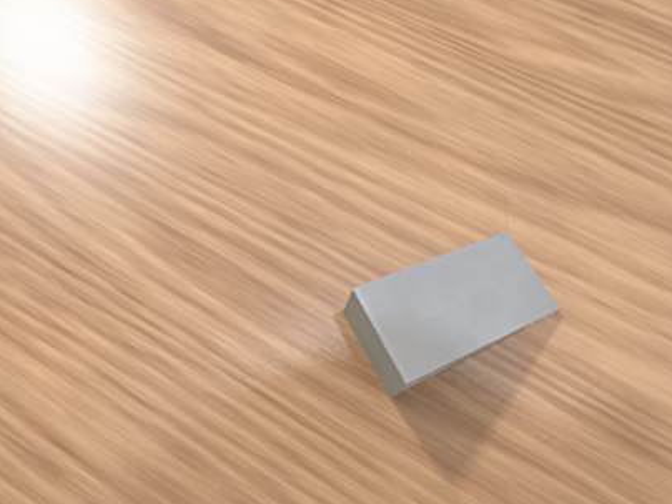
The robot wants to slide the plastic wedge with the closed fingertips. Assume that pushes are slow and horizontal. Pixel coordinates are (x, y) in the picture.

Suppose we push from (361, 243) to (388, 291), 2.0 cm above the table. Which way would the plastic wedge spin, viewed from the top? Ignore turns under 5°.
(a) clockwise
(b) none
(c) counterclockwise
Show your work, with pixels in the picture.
In the picture, it goes mostly down.
The center of mass is at (433, 315). Projected to the push's height, it's at (439, 309).
The push's line passes left of the center of mass.
Pushing down, left of the center of mass, turns it counterclockwise.
Answer: c
